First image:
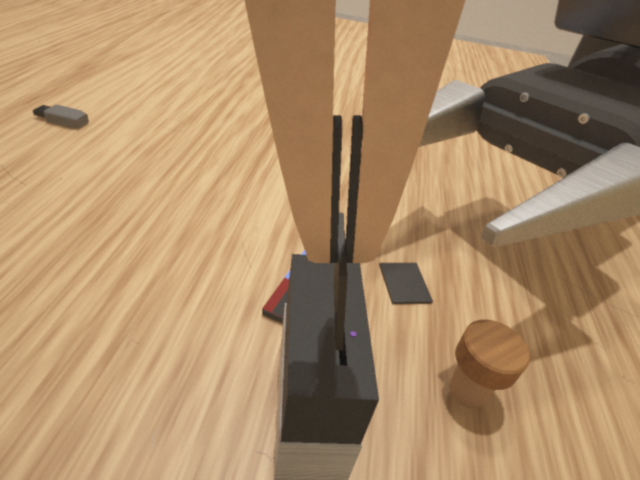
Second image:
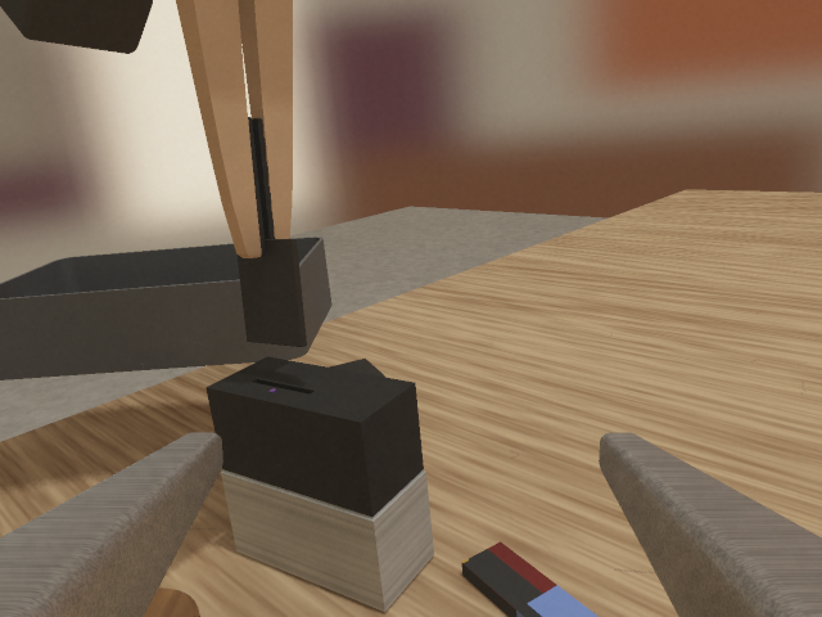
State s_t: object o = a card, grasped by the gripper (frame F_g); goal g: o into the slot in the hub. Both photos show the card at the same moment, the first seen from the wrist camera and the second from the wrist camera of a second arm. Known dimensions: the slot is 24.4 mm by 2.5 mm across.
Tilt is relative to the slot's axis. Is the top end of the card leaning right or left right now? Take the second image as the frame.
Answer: Right
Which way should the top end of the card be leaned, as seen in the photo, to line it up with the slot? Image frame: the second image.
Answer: Left
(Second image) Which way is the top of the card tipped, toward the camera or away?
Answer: away
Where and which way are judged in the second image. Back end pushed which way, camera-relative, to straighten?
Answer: Toward the camera.
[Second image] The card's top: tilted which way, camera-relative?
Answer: Away from the camera.
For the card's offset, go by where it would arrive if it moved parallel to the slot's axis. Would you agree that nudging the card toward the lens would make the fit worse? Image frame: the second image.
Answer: No
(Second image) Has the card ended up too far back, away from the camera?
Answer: Yes
